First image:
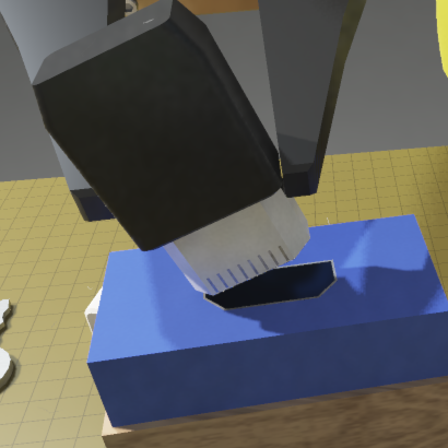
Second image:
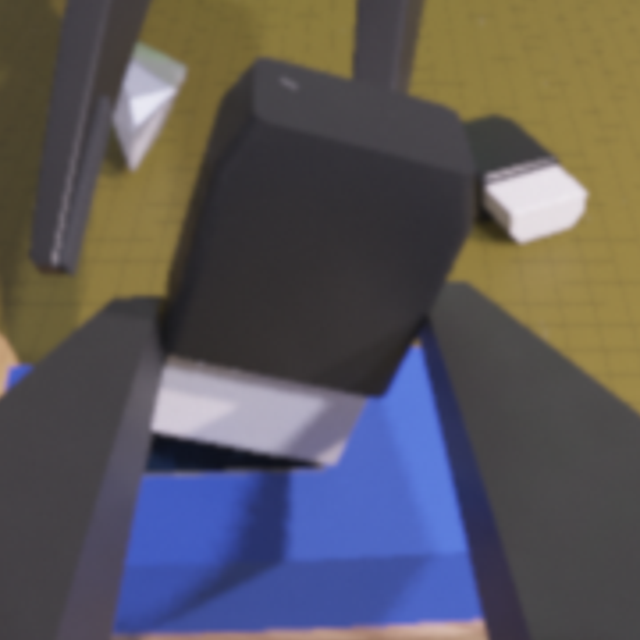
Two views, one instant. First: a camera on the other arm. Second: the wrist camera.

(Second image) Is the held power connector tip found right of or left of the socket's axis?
right

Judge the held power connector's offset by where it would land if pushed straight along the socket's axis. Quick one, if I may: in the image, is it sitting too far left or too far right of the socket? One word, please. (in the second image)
right

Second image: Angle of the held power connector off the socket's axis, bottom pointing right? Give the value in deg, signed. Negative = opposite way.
-19.6

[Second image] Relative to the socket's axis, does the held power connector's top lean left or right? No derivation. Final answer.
right

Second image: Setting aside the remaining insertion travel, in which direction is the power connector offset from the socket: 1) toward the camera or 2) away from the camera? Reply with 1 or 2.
1

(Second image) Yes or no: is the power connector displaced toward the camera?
Yes
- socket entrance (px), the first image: [270, 285]
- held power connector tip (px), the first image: [253, 262]
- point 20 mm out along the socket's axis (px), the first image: [254, 193]
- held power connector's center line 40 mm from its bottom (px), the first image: [126, 72]
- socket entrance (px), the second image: [226, 439]
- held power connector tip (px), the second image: [242, 416]
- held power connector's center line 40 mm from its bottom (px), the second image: [345, 157]
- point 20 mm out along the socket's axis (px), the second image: [211, 325]
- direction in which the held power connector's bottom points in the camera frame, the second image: [-0.29, 0.72, 0.63]
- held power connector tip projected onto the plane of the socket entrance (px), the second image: [245, 444]
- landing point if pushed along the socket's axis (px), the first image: [257, 284]

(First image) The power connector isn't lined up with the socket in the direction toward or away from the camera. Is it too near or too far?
Too far

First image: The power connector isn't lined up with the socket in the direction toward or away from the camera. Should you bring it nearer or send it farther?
Nearer
